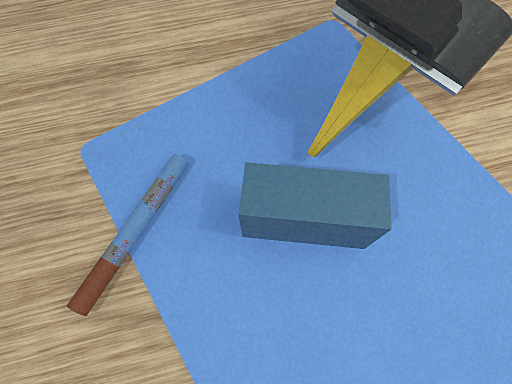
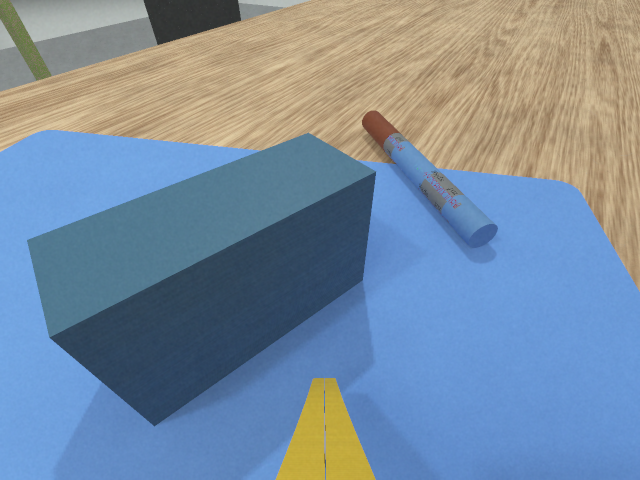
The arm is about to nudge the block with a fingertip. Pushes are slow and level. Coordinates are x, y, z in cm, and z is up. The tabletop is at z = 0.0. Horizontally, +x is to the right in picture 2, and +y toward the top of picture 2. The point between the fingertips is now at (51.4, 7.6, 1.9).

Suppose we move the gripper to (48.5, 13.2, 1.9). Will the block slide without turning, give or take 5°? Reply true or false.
false

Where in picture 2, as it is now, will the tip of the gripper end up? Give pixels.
(255, 255)

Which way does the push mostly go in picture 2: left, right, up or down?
up

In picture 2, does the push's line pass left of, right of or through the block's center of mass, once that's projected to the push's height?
Right of it

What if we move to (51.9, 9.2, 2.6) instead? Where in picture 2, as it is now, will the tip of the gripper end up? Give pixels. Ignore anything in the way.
(338, 328)
